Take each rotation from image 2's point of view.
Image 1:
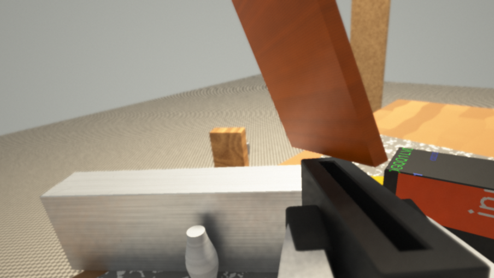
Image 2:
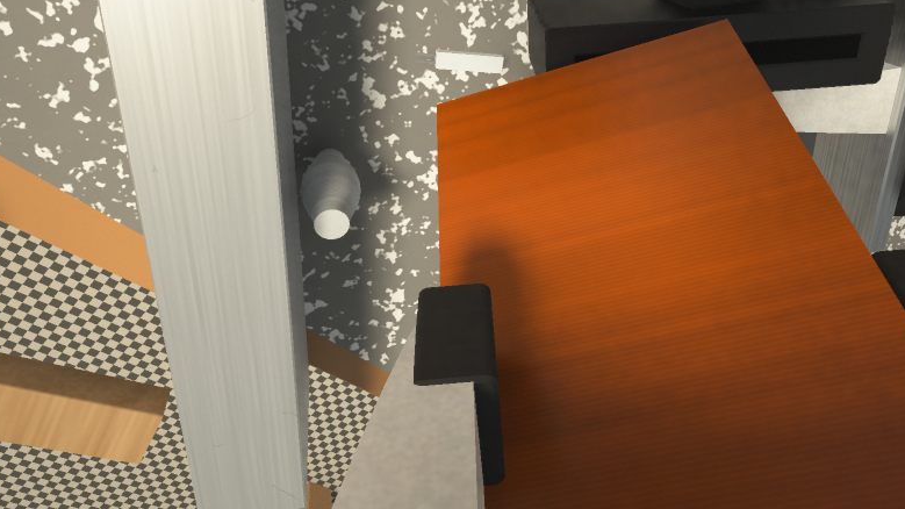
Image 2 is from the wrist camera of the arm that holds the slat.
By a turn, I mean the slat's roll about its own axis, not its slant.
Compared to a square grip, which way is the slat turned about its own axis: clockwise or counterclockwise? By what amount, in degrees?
counterclockwise, 15°
